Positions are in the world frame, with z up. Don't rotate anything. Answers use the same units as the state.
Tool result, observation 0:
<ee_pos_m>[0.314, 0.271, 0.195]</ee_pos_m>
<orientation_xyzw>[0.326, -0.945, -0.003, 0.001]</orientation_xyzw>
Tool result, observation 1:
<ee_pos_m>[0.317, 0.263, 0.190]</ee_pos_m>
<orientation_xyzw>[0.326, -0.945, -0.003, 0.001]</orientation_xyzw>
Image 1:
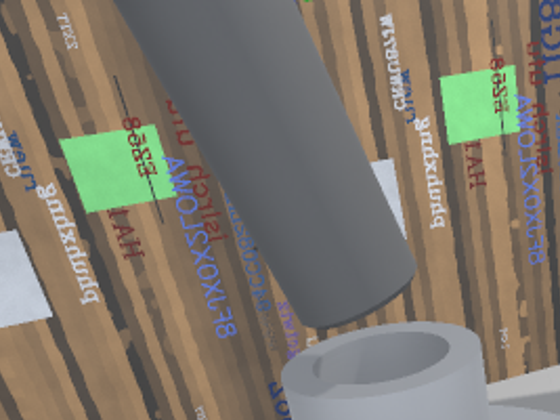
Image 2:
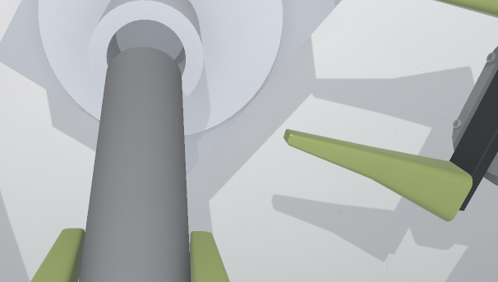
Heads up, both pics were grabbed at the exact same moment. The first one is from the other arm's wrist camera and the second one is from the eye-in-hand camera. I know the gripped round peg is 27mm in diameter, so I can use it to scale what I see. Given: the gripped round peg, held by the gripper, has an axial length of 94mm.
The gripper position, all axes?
[0.317, 0.263, 0.190]
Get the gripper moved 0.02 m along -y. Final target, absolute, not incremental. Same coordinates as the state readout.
[0.317, 0.243, 0.190]
